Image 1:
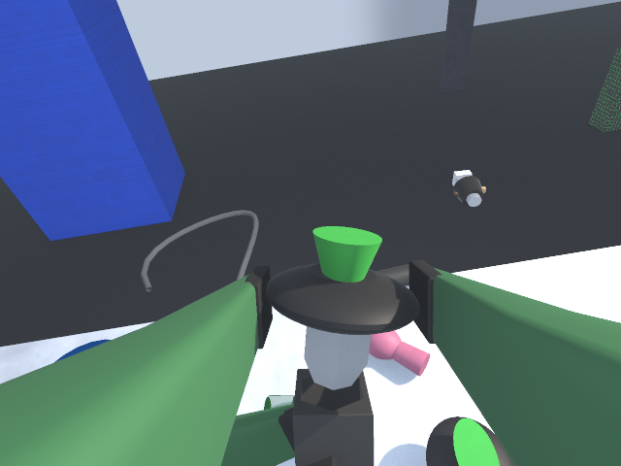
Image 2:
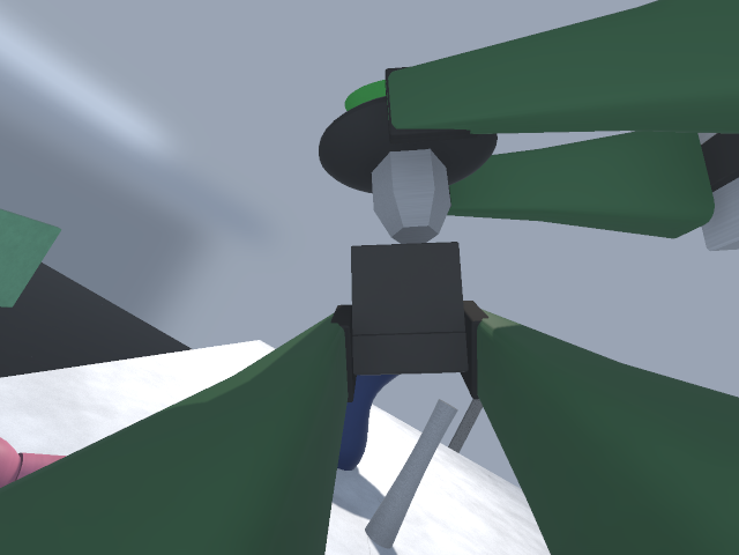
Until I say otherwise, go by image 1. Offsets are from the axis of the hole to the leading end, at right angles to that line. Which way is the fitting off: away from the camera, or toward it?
toward
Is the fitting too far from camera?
No
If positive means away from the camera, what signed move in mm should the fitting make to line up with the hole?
+3.9 mm
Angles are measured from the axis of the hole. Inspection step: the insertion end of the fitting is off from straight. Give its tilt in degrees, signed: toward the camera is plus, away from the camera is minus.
2°
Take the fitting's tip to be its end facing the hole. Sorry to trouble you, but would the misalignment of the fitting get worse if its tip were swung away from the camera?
No
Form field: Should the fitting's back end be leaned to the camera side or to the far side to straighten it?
The back end should be leaned 2° to the camera side.
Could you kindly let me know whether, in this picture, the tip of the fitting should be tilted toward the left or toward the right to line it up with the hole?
The tip should be tilted toward the right.
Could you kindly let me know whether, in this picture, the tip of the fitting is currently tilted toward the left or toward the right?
The tip is tilted toward the left.
